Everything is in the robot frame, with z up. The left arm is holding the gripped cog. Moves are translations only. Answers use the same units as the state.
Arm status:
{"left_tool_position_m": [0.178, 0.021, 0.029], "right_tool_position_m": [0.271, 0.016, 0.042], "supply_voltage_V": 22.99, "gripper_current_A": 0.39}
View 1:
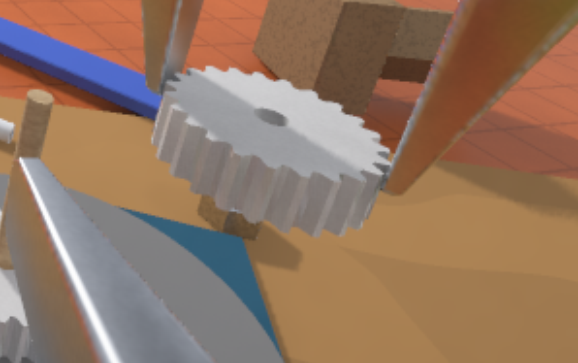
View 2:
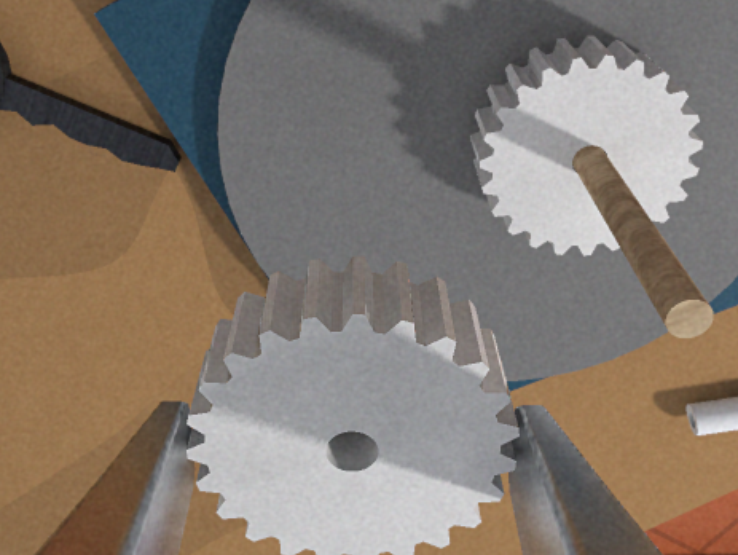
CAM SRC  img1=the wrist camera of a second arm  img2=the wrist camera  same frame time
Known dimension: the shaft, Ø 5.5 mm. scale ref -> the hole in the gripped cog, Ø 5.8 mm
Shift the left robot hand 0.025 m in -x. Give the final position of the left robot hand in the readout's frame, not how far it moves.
[0.153, 0.021, 0.029]
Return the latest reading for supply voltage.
22.99 V
